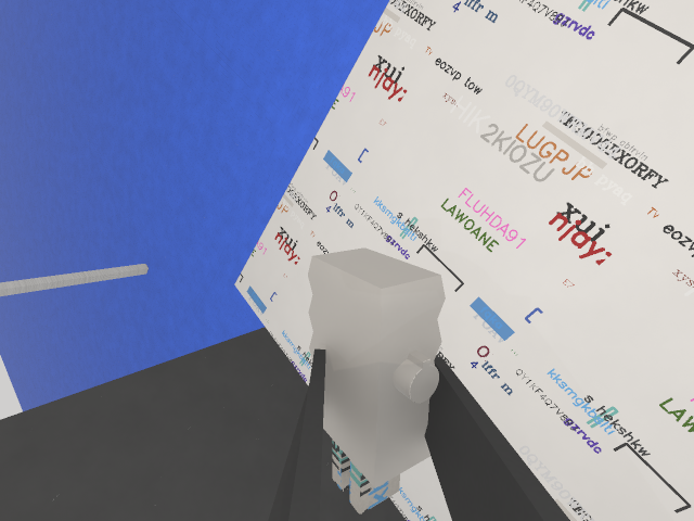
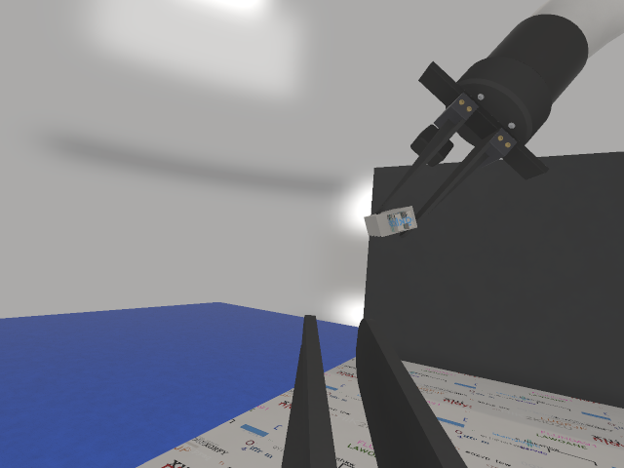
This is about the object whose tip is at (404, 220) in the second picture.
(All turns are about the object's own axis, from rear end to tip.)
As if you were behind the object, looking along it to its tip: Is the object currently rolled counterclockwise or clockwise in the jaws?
counterclockwise
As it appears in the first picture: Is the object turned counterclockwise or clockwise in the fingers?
counterclockwise
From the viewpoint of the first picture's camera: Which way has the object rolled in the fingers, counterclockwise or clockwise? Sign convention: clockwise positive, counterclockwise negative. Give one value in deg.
-32
